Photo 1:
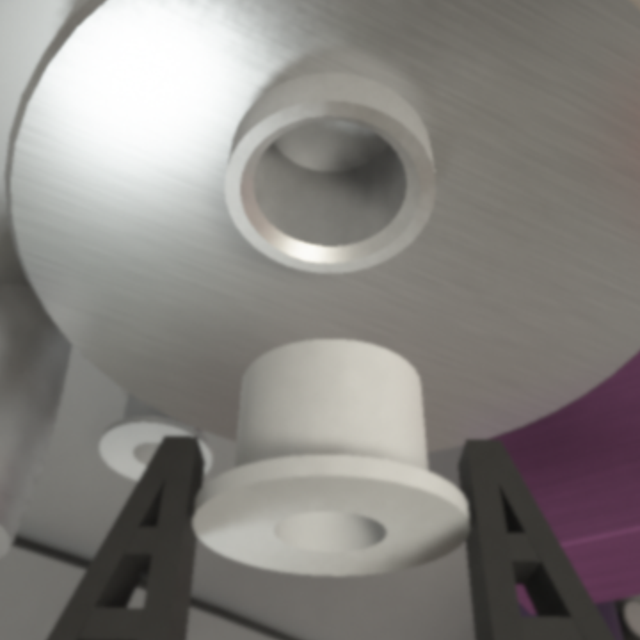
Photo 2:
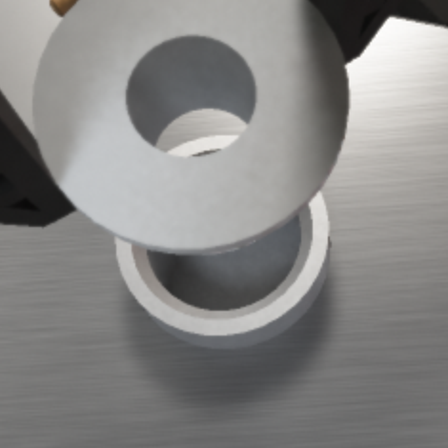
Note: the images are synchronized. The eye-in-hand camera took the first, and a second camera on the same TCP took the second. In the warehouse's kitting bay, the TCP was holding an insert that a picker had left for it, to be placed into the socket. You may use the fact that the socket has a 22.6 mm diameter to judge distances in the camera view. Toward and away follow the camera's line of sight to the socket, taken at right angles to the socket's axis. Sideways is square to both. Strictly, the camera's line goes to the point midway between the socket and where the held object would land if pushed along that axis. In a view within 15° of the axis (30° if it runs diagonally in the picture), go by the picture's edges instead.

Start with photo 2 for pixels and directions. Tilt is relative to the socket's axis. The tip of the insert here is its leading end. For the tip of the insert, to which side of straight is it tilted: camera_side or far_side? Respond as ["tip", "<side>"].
["tip", "far_side"]
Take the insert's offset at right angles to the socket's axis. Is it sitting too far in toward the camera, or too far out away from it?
Too far in toward the camera
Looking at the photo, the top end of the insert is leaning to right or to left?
right
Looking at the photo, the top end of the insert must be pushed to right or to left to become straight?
left
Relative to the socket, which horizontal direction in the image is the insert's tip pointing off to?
Left
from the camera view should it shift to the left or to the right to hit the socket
to the left
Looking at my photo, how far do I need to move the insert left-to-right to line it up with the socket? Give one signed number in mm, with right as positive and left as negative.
-1.4 mm
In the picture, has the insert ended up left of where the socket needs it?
No
